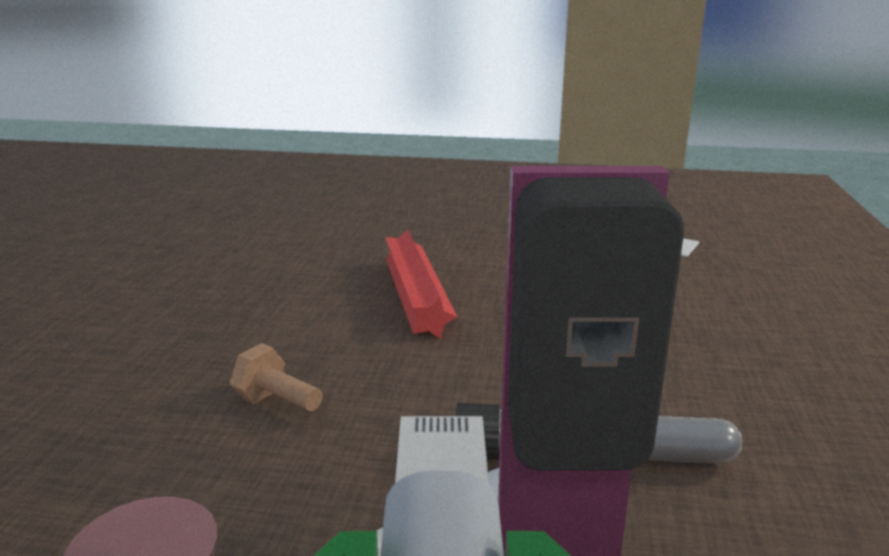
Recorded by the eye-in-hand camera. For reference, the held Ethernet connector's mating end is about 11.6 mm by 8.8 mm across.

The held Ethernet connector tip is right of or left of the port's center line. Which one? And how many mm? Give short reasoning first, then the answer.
Tip at [441, 434], port at [602, 337]
Gap along the axis ≈ 41.5 mm
Pushed straight in, it lands at [441, 309]
Its miss has a component of 150.5 px left
Scale that way ≈ 5.07 px/mm
Offset = 150.5 / 5.07 = 29.7 mm
Answer: 29.7 mm left
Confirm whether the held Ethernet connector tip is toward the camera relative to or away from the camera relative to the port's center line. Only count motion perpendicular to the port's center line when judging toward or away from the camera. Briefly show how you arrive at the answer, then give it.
Tip at [441, 434], port at [602, 337]
Gap along the axis ≈ 41.5 mm
Pushed straight in, it lands at [441, 309]
Its miss has a component of 60.5 px toward the camera
Scale that way ≈ 4.49 px/mm
Offset = 60.5 / 4.49 = 13.5 mm
Answer: toward
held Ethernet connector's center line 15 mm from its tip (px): [441, 505]
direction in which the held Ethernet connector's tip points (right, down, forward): [0.00, -0.40, 0.91]
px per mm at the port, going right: 5.1
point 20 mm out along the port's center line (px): [624, 391]
